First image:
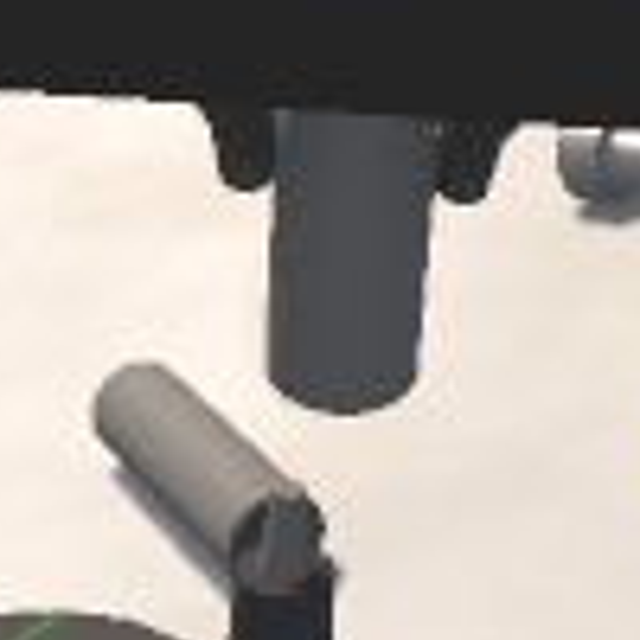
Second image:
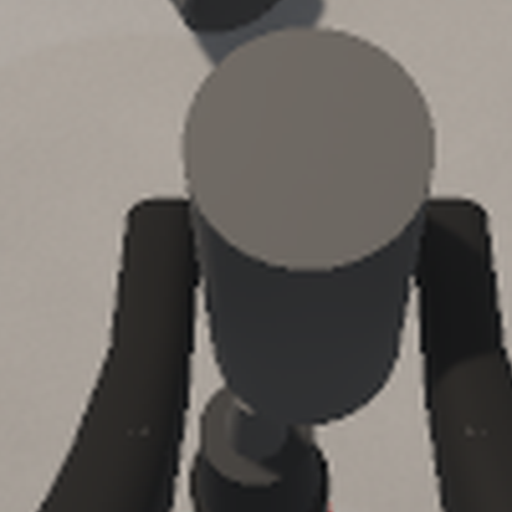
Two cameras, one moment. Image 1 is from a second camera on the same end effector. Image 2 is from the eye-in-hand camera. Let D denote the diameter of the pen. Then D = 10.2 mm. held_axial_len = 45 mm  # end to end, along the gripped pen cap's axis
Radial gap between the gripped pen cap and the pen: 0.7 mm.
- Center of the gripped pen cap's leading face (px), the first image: [341, 369]
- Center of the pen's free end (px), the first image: [289, 488]
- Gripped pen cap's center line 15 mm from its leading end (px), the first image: [351, 228]
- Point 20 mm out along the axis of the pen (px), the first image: [300, 290]
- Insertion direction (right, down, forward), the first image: [-0.08, 0.94, 0.34]
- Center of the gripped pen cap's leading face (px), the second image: [305, 333]
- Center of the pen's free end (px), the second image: [254, 393]
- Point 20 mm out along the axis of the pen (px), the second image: [248, 293]
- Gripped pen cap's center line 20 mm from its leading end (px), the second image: [307, 263]
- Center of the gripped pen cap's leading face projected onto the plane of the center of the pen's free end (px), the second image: [305, 392]
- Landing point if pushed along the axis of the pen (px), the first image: [333, 490]
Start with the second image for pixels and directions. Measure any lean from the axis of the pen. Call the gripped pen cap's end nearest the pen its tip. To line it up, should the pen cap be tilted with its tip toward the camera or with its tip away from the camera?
Tilt it 9° with its tip toward the camera.
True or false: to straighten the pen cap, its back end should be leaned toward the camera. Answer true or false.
false
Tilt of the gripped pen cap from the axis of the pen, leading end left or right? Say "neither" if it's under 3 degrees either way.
neither
